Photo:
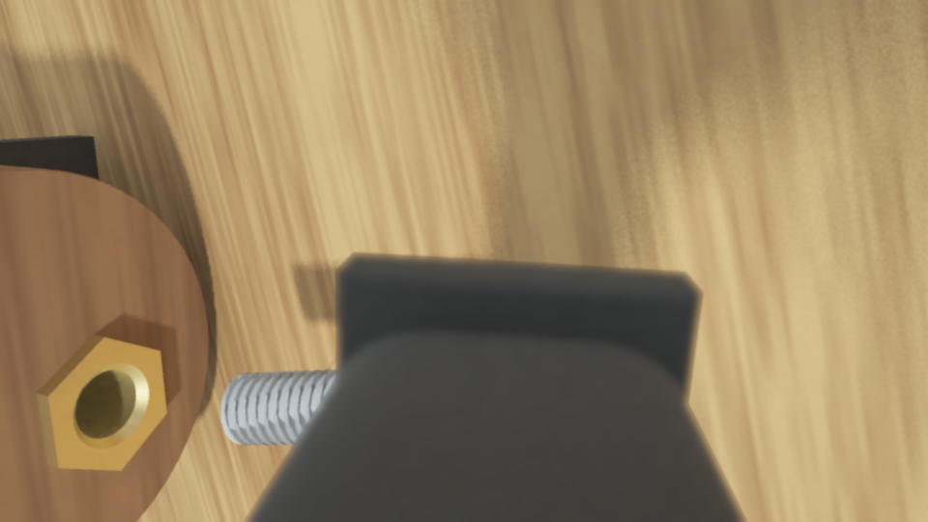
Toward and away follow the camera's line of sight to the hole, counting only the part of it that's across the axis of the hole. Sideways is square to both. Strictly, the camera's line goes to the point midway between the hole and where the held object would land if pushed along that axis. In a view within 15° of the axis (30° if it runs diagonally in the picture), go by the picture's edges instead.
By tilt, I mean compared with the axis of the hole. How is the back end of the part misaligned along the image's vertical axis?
Tilted up

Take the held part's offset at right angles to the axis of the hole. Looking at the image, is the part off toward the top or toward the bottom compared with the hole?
It's off toward the top of the image.

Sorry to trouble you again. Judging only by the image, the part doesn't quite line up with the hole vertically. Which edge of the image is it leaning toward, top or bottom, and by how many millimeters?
Top, 7 mm

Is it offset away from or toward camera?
Toward

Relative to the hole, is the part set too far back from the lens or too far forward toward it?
Too far forward toward the lens, 4 mm.
